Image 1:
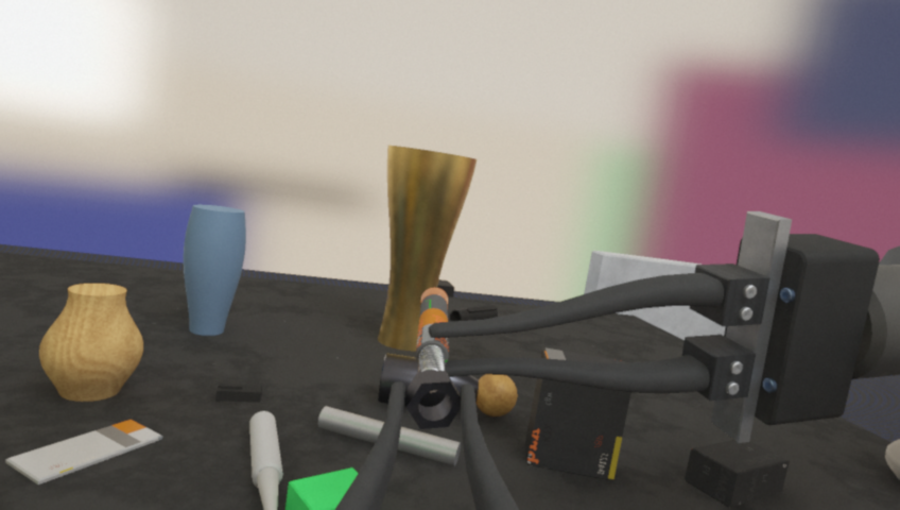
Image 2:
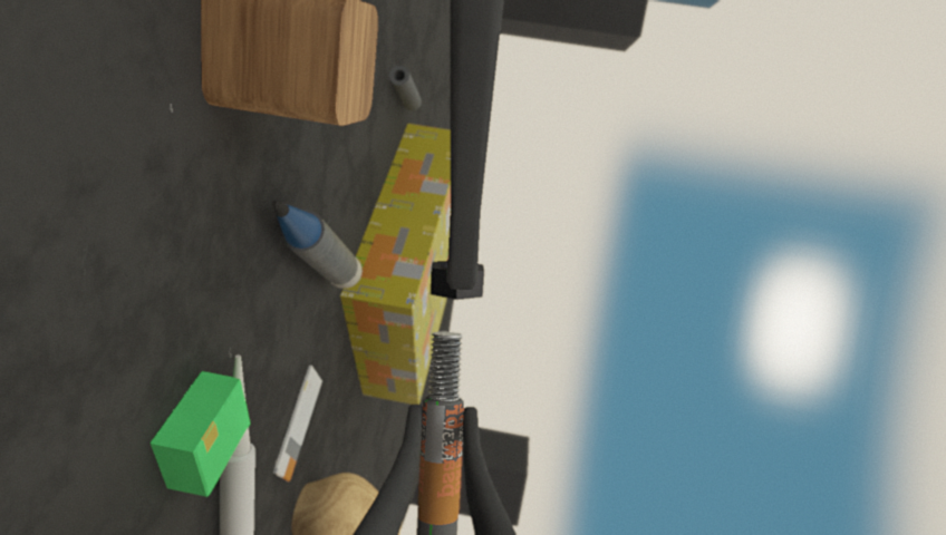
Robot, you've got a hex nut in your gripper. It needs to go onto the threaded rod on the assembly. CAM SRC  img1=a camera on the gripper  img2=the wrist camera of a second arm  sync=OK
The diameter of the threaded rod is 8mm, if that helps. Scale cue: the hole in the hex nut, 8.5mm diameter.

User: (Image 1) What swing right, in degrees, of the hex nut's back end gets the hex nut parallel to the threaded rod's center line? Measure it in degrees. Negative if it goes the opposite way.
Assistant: -11
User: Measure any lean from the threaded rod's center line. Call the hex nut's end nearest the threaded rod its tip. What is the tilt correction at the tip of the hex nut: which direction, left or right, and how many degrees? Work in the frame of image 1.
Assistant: Right, 11°
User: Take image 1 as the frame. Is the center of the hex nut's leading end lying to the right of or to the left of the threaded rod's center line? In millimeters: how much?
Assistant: Right, 0.1 mm
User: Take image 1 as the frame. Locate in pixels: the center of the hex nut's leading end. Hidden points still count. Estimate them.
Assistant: [430, 392]
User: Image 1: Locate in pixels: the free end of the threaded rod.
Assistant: [430, 380]
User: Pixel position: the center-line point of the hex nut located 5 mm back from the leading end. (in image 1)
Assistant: [434, 402]
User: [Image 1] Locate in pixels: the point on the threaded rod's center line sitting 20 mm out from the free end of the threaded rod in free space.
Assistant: [429, 418]
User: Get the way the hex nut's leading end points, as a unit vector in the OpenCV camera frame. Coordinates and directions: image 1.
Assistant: [-0.21, -0.25, 0.95]
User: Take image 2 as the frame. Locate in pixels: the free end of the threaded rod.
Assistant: [447, 333]
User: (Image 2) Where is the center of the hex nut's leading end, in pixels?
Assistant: [456, 292]
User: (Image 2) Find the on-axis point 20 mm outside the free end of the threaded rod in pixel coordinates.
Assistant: [451, 252]
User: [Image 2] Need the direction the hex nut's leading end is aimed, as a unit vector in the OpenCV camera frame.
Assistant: [-0.06, 0.98, 0.20]
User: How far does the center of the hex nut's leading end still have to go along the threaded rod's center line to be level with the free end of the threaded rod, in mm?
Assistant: 10.2 mm
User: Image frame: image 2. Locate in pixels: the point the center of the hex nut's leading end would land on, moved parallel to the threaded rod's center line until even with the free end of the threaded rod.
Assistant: [454, 334]
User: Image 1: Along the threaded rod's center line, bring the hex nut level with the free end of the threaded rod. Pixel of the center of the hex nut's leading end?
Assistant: [431, 374]
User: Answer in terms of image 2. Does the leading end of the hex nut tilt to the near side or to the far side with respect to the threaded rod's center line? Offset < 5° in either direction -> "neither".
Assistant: Far side
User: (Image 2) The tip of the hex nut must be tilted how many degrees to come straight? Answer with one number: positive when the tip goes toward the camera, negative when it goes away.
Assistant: +11°
